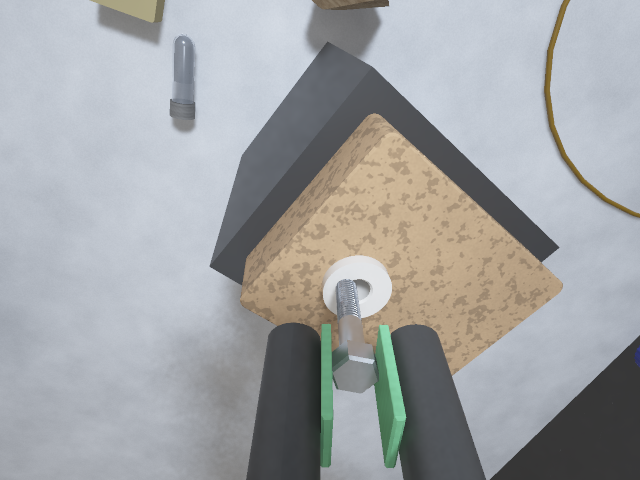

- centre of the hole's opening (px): [357, 291]
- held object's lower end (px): [346, 287]
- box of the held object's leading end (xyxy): [335, 278, 356, 296]
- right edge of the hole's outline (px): [370, 288]
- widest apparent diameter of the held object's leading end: 21 px
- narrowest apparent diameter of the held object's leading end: 18 px
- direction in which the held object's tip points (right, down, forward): [0.00, -0.43, 0.90]
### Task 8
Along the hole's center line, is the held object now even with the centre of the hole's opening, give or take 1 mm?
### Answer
yes
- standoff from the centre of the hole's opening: 0.5 mm
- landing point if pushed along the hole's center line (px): [345, 286]
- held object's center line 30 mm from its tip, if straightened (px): [365, 371]
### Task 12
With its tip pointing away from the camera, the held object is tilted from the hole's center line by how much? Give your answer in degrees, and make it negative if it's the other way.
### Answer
5
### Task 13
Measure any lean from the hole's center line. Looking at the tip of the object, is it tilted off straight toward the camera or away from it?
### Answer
Away
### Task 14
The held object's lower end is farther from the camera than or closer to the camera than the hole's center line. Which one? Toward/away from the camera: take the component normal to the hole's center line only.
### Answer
closer
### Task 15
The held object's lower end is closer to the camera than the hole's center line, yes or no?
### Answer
yes
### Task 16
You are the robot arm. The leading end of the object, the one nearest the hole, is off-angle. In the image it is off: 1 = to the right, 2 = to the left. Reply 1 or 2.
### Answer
1
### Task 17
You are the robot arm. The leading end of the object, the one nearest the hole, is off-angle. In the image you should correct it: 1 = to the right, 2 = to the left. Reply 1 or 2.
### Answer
2
